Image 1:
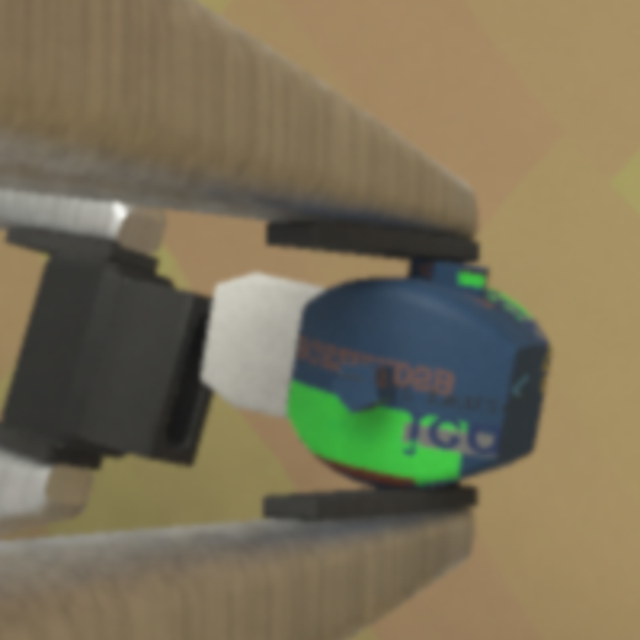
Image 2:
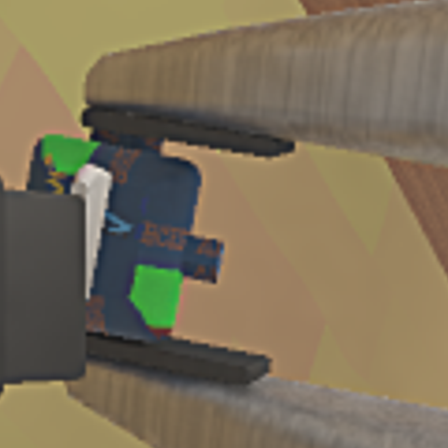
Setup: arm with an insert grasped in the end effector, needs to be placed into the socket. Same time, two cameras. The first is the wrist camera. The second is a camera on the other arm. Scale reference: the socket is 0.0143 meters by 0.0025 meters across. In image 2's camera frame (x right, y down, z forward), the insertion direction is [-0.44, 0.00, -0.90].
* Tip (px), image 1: (212, 332)
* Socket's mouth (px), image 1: (193, 380)
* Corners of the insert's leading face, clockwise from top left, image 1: (215, 284), (224, 284), (209, 380), (200, 381)
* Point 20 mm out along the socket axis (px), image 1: (310, 409)
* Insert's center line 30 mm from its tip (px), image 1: (484, 393)
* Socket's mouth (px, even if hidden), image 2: (62, 287)
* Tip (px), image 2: (71, 233)
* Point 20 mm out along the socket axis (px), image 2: (175, 288)
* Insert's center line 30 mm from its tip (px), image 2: (112, 239)
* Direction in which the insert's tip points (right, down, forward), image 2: [0.01, 0.01, -1.00]
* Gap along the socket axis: 1 mm
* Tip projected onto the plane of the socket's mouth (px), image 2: (63, 233)
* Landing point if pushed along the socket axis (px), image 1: (206, 331)
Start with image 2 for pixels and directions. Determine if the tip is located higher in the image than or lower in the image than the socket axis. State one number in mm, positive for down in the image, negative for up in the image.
-5
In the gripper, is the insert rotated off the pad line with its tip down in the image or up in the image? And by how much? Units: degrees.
Up, 11.4°
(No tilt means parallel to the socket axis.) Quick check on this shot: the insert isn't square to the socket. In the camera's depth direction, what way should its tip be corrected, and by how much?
Away from the camera, 27.0°
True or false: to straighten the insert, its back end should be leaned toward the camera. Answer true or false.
true
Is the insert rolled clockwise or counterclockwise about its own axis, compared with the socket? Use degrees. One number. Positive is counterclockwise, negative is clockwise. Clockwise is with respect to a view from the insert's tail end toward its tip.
+11.0
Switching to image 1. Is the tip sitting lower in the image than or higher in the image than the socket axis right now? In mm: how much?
Higher, 5 mm
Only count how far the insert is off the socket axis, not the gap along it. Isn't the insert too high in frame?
Yes
